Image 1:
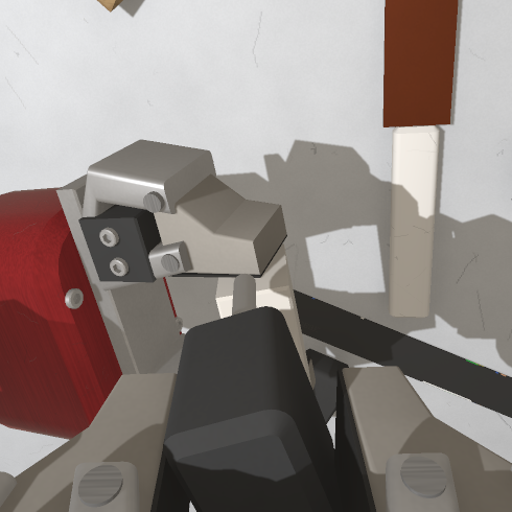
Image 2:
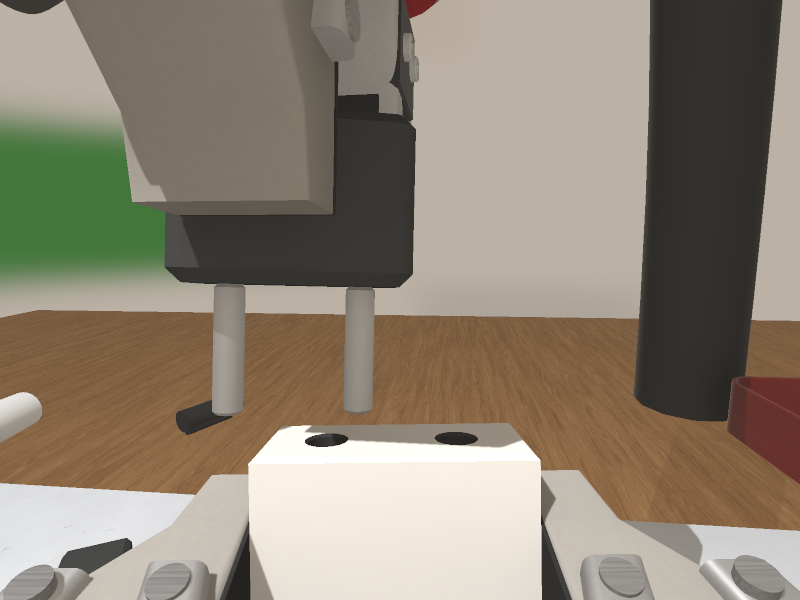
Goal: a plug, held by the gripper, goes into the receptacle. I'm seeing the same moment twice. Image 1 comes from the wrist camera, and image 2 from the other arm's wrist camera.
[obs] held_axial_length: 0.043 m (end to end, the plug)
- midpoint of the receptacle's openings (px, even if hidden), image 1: [267, 364]
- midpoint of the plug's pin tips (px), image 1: [260, 319]
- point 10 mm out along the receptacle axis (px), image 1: [268, 396]
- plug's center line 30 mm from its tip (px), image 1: [263, 441]
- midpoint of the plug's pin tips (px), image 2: [294, 412]
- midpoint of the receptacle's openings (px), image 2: [391, 439]
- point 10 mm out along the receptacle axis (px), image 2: [390, 371]
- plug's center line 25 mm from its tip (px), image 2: [297, 244]
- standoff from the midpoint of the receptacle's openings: 3.8 mm
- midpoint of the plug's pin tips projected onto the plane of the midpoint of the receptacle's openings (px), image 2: [294, 437]
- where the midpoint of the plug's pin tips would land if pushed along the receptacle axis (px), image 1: [260, 308]
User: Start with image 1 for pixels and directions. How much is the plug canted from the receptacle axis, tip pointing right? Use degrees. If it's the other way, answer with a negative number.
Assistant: 0
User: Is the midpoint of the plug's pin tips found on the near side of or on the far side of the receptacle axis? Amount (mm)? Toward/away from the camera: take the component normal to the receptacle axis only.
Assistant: near side, 14.5 mm
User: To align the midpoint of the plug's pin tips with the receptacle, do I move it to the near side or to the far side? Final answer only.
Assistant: far side
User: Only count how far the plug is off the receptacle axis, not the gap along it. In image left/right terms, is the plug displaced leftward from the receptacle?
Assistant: Yes
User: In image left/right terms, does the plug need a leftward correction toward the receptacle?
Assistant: No
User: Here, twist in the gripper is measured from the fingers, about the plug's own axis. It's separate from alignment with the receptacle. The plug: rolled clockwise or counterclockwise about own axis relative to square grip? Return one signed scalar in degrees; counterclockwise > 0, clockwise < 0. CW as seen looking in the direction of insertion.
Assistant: +17
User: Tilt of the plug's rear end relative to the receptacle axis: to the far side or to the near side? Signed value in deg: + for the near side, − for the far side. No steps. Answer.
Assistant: -2
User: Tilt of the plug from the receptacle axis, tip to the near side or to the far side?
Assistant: near side
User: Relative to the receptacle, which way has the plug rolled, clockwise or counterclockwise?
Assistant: counterclockwise
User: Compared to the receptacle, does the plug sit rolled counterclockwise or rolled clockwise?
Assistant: counterclockwise
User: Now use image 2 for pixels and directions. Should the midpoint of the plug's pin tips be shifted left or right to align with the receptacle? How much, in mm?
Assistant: right, 14.2 mm
